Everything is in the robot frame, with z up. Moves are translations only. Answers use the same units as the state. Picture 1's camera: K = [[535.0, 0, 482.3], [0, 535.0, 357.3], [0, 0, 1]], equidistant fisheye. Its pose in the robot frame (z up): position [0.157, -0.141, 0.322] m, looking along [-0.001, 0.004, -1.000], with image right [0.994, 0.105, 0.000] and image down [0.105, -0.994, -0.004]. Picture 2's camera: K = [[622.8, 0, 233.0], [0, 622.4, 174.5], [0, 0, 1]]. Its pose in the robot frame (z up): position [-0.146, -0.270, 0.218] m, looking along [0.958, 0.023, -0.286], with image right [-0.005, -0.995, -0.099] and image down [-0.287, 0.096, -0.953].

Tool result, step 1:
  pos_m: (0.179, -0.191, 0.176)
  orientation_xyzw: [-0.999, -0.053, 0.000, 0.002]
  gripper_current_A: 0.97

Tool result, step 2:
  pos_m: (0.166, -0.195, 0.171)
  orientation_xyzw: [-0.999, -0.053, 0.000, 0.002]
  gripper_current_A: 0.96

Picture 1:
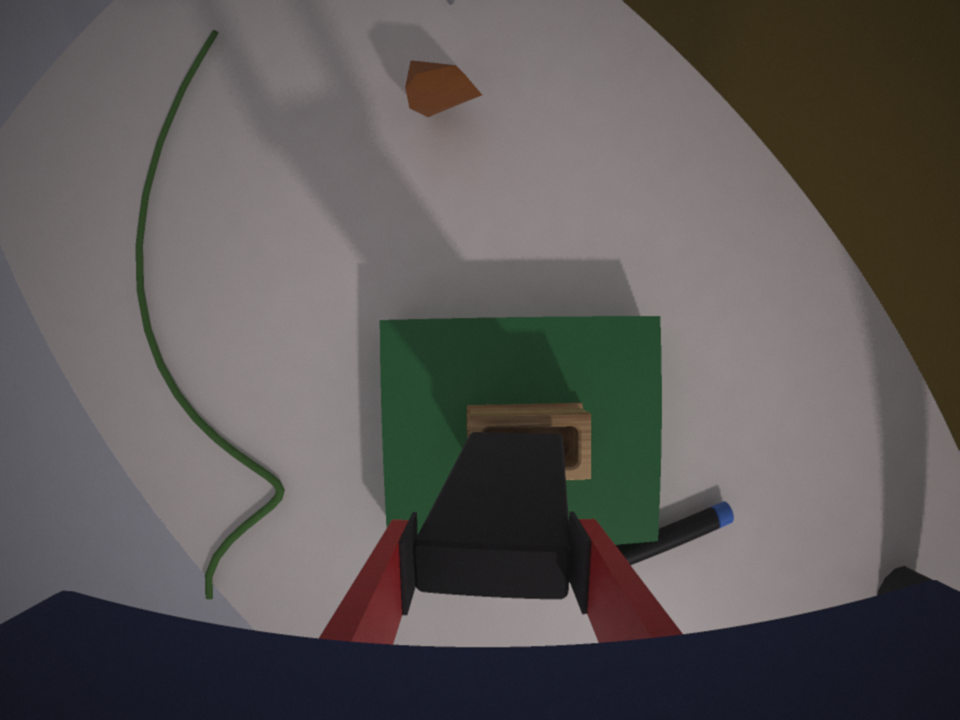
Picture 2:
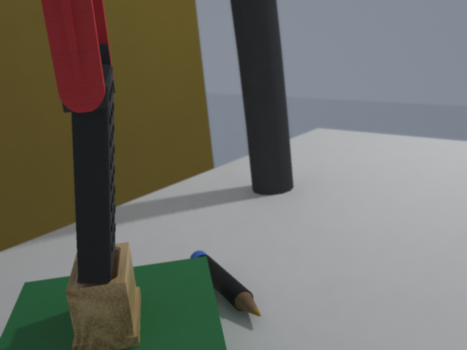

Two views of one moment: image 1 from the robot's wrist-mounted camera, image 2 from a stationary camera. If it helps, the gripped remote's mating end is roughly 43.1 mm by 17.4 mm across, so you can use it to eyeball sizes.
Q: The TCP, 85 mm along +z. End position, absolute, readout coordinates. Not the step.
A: (0.166, -0.195, 0.256)
